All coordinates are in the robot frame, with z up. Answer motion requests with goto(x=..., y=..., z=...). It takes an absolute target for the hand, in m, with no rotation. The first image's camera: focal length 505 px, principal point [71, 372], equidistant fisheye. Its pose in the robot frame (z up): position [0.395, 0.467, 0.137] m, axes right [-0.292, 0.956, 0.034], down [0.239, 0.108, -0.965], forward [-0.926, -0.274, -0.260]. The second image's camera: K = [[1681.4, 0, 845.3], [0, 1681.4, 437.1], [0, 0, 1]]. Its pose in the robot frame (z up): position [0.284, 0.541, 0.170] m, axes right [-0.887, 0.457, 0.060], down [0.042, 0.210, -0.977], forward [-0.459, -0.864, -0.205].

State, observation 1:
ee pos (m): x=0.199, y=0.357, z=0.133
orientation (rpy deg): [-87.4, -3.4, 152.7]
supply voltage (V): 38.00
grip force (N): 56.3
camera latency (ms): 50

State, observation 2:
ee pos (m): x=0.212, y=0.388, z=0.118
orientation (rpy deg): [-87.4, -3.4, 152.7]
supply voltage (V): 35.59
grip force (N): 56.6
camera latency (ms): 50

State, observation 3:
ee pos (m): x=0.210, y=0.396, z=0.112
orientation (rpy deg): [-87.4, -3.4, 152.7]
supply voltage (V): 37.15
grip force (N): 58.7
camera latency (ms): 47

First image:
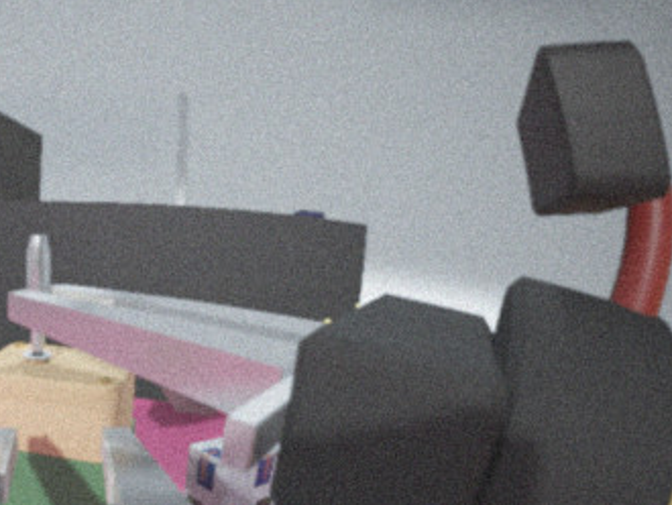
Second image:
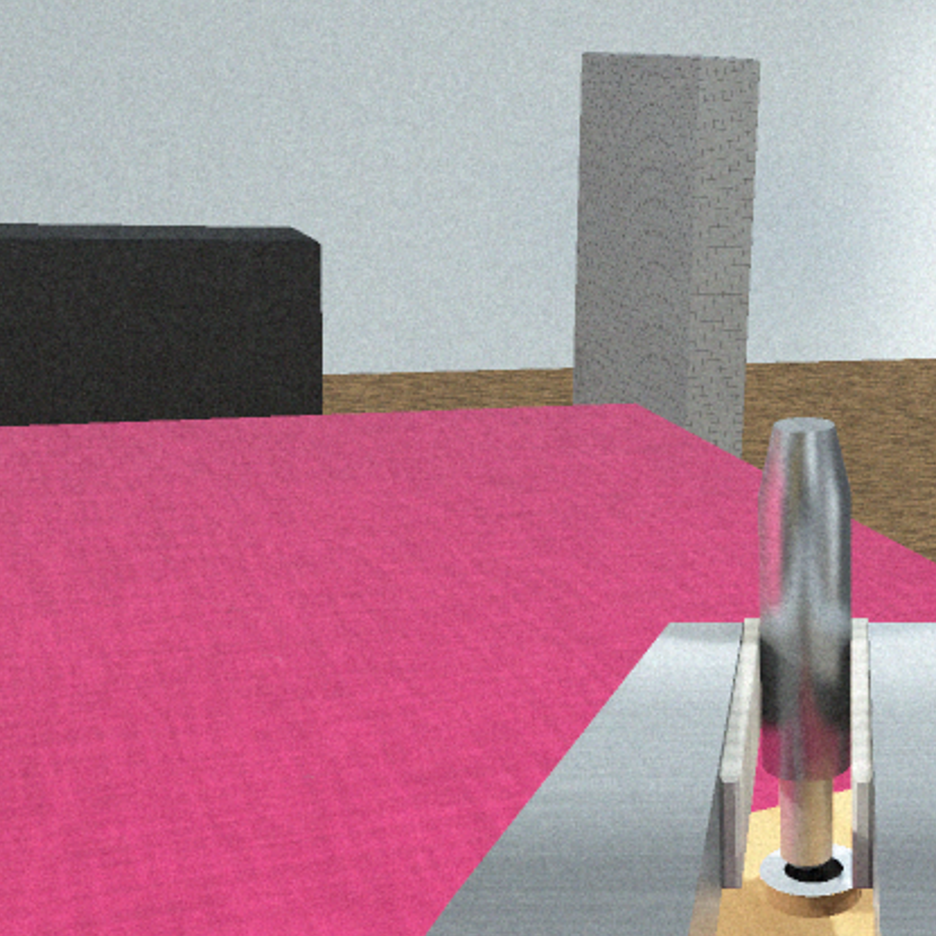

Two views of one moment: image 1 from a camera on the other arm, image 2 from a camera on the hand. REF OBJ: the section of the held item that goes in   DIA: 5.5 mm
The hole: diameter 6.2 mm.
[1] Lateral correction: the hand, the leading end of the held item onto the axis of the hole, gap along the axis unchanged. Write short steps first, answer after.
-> Now at x=0.210, y=0.396, z=0.112
Move by x=-0.001, y=0.000, z=0.000
x: 0.210 - 0.001 = 0.209
y: 0.396 + 0.000 = 0.396
z: 0.112 + 0.000 = 0.112
So: goto(x=0.209, y=0.396, z=0.112)
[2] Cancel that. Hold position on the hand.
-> goto(x=0.210, y=0.396, z=0.112)
